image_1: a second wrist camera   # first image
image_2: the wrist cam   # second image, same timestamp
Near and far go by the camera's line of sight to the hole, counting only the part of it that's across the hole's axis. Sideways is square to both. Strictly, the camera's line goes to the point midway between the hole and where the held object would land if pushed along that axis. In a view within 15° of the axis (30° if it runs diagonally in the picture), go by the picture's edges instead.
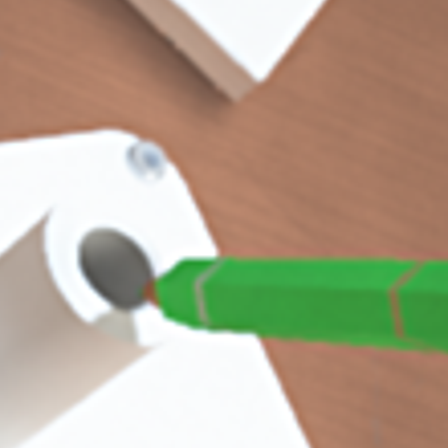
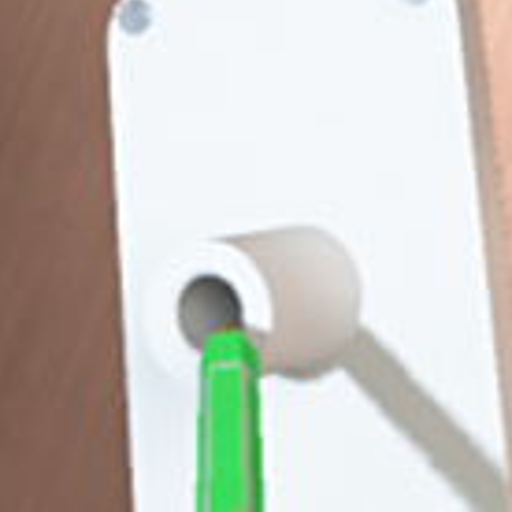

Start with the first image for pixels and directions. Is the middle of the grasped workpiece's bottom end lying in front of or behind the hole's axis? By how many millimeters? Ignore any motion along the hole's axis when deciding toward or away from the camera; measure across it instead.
in front, 2 mm
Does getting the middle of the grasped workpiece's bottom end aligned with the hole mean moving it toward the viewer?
no
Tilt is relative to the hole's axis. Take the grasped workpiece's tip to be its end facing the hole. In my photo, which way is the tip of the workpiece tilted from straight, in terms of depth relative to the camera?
Away from the camera
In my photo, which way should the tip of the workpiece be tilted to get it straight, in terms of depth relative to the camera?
Toward the camera
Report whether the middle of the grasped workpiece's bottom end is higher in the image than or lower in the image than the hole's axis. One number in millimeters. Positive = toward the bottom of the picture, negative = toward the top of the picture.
4
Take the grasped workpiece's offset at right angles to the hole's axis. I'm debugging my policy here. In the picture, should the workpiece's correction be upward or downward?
Upward
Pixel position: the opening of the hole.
[121, 264]
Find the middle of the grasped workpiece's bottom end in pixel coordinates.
[141, 292]
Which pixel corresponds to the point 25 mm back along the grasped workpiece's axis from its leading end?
[258, 297]
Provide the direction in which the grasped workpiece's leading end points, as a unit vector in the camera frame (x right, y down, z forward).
[-0.28, 0.06, 0.96]
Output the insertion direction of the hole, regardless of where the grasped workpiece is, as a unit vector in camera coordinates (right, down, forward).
[-0.46, 0.50, 0.73]
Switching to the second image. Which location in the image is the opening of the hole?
[206, 315]
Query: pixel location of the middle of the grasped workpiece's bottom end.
[228, 322]
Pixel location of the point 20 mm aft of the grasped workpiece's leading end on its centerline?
[229, 393]
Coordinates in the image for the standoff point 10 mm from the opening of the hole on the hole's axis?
[170, 324]
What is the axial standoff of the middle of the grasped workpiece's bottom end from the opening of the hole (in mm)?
2 mm
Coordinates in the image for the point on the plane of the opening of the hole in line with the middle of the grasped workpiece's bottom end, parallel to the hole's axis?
[235, 320]
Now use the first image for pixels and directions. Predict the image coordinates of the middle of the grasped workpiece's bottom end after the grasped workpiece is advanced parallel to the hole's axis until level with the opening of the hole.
[131, 300]
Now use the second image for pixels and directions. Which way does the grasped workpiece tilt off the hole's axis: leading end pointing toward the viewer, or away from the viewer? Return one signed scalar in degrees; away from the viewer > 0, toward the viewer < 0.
22
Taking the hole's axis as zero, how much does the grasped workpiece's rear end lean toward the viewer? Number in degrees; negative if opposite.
22
